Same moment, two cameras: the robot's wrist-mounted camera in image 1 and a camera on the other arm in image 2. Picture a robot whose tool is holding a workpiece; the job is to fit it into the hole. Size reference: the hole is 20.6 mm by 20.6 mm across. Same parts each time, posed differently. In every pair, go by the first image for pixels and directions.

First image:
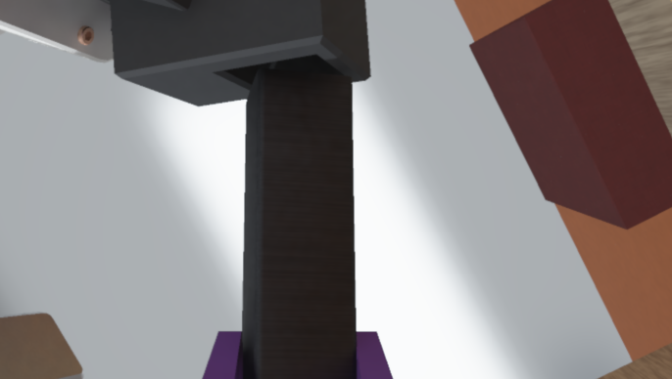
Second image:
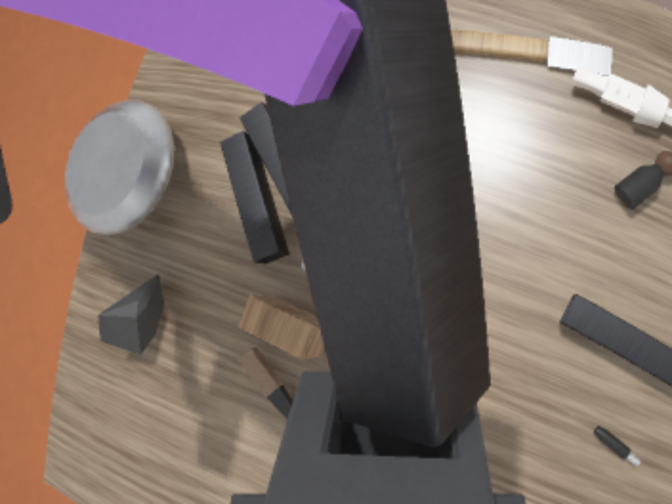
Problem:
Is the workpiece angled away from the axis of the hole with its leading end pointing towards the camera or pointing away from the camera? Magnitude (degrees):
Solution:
Away, 10 degrees
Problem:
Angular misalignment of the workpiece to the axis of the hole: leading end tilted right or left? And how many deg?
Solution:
Right, 4 degrees
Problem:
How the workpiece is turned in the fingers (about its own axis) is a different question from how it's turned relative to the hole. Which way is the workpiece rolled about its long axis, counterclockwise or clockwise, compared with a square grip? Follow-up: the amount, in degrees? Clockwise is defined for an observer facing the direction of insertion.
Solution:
Clockwise, 12 degrees

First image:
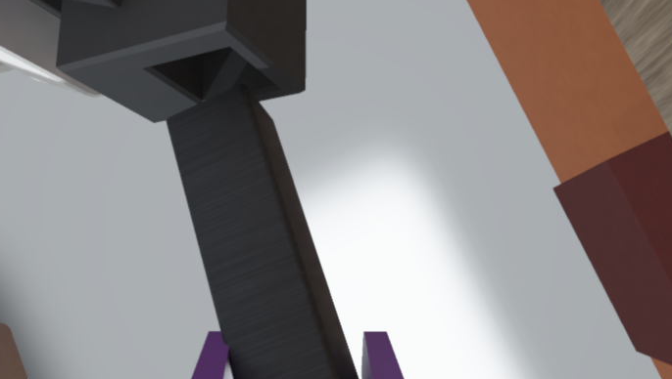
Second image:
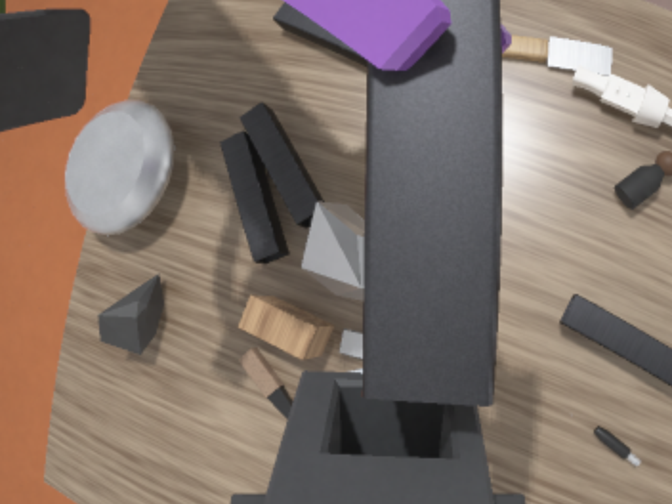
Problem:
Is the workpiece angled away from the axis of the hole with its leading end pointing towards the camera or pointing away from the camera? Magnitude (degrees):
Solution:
Away, 12 degrees
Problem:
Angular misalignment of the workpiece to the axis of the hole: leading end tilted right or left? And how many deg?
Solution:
Left, 16 degrees
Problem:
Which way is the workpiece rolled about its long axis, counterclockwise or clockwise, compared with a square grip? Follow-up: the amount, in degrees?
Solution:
Counterclockwise, 19 degrees
